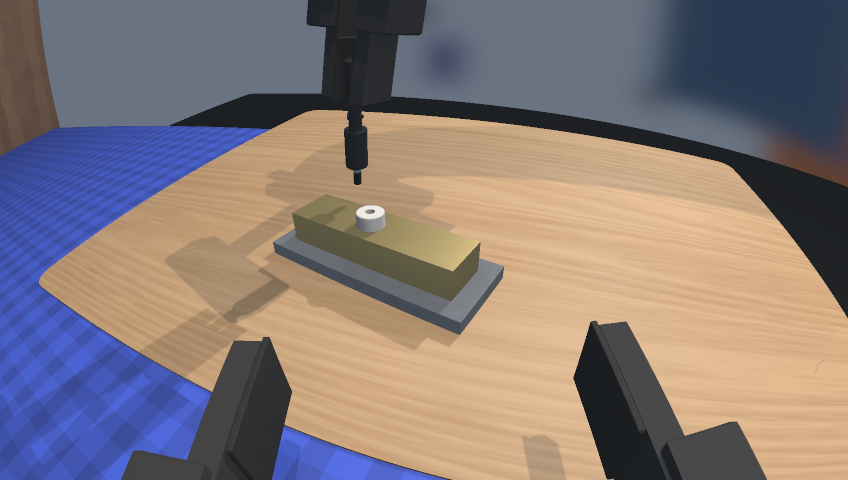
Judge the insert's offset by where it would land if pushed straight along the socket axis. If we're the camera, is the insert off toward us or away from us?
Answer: away from us
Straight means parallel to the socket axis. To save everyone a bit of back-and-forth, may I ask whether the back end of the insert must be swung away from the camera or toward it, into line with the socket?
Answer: Away
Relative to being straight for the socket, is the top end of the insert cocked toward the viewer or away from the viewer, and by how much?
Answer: Toward the viewer, 9°
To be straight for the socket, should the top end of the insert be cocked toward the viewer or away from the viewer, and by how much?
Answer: Away from the viewer, 9°
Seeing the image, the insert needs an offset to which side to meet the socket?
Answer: The right
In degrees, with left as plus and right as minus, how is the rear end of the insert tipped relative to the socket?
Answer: -2°
